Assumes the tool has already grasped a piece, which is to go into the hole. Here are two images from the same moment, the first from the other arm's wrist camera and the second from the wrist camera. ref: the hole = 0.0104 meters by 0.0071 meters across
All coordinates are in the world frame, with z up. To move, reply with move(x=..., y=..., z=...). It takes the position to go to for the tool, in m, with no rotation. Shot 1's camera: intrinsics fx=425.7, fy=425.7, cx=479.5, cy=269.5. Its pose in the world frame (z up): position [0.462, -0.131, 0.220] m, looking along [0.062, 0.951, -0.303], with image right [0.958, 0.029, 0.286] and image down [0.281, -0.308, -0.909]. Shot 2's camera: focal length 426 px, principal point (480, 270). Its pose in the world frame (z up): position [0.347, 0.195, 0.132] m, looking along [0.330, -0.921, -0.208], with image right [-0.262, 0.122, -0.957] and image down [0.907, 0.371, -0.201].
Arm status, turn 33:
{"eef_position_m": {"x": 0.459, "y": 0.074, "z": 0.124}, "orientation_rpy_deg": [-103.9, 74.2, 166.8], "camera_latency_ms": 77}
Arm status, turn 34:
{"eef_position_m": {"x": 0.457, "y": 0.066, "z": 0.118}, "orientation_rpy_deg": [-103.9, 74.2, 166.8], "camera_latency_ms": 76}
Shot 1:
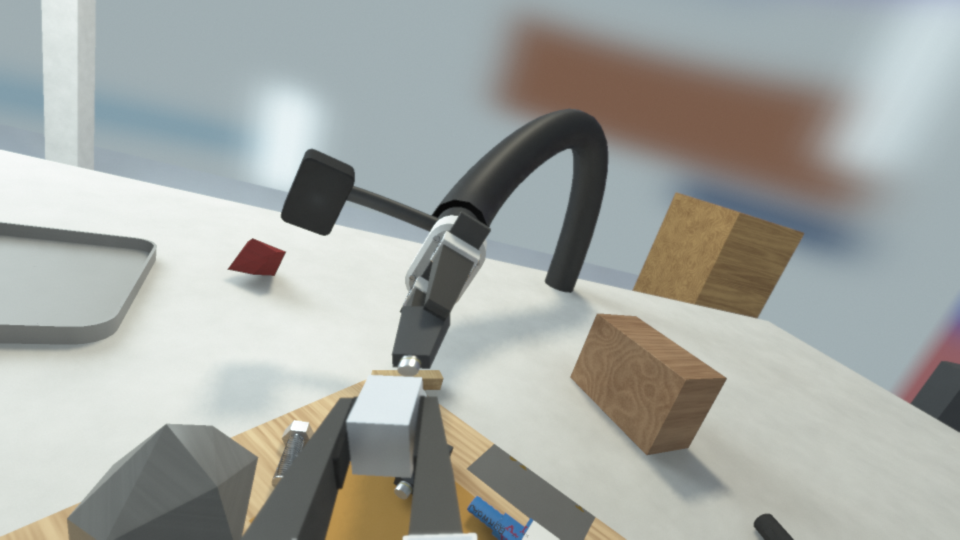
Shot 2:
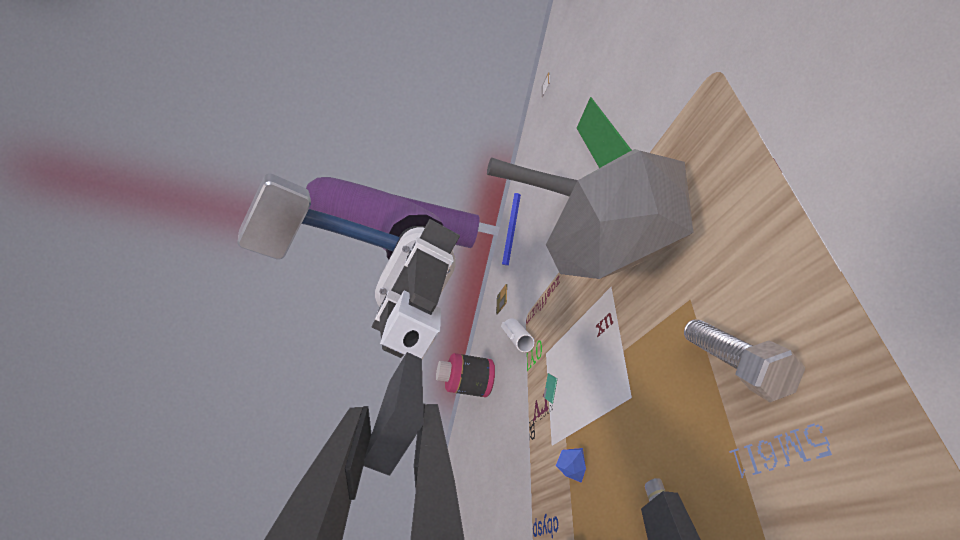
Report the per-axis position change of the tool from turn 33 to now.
{"x": -0.002, "y": -0.008, "z": -0.006}
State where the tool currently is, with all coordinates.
{"x": 0.457, "y": 0.066, "z": 0.118}
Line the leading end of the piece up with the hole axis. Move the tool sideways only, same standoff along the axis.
move(x=0.457, y=0.066, z=0.118)
